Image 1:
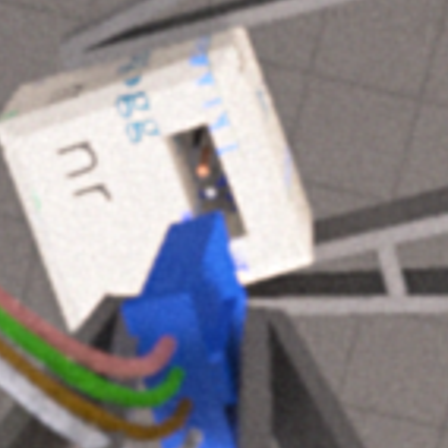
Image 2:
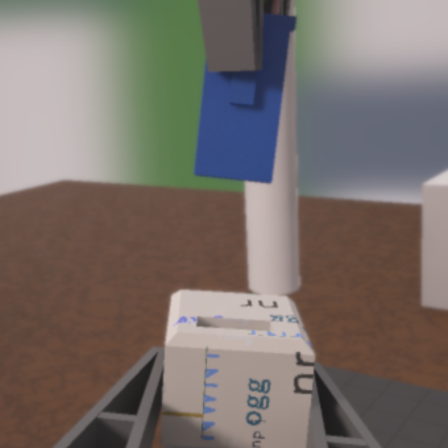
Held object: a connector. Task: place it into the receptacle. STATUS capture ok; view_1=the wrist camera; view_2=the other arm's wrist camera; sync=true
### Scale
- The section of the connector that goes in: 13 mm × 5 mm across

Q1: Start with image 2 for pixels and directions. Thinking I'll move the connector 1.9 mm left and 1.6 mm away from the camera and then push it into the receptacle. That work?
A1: No. That move goes the wrong way. Swing the connector's tail end 3° left and 2° toward the camera, pivoting on its tip. Turn it 4° counterclockwise, as seen from its tail end. Shift the connector 1.9 mm right and 1.6 mm away from the camera. Then guide it straight in.
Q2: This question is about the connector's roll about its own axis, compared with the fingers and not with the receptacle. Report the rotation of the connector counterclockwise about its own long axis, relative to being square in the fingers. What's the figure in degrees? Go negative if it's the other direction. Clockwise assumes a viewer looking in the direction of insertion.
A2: 20
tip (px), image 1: [214, 282]
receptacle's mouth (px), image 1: [205, 186]
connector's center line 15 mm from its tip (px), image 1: [197, 336]
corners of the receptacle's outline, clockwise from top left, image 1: [161, 135], [208, 120], [250, 236], [203, 251]
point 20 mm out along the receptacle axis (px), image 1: [195, 245]
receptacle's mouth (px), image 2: [234, 323]
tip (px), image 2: [232, 178]
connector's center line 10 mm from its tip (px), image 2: [239, 119]
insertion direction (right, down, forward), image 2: [-0.05, 0.98, 0.18]
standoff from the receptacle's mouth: 26.2 mm
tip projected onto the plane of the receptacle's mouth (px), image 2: [223, 325]
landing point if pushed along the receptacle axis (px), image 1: [225, 198]
